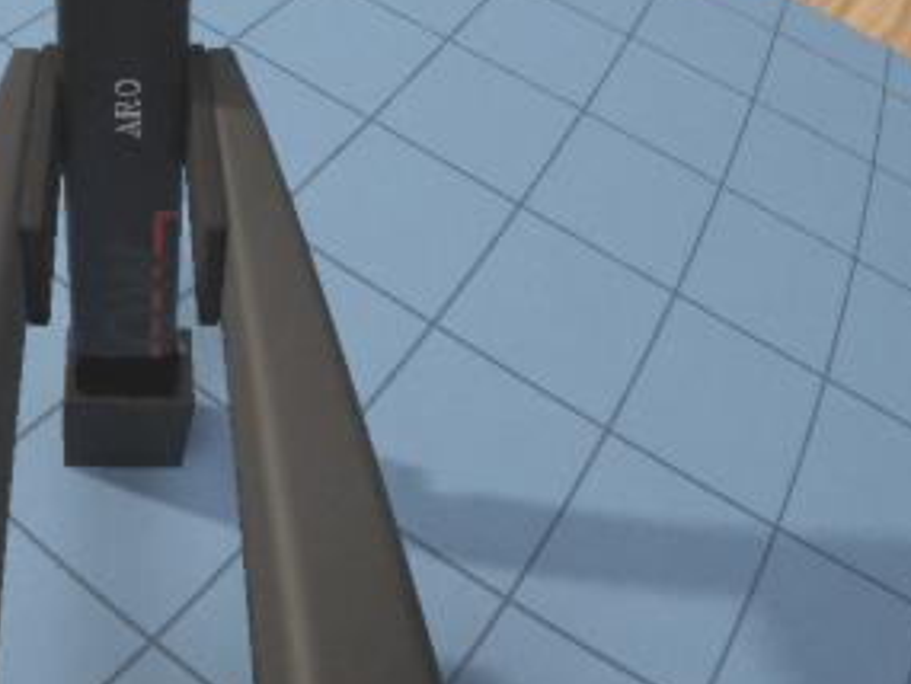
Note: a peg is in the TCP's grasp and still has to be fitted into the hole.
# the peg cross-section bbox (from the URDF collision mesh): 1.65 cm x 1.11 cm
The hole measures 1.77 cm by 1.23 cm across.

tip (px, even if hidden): [123, 333]
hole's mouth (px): [129, 365]
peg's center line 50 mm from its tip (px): [123, 78]
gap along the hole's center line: 7 mm
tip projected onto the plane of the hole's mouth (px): [121, 355]
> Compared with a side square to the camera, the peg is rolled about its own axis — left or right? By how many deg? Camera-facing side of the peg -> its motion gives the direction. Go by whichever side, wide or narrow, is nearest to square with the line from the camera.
0°
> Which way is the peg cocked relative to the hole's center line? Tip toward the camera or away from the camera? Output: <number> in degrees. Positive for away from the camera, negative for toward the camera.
-8
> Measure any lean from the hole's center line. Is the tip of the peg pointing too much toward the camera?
Yes
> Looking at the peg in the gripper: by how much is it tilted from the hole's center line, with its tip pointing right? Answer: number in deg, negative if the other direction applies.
3
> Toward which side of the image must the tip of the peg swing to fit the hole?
Left
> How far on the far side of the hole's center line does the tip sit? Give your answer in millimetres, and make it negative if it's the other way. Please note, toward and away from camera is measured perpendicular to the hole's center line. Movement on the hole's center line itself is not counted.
2
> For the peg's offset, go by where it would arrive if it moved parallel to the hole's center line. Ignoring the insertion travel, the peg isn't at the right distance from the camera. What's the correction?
Bring it closer to the camera.
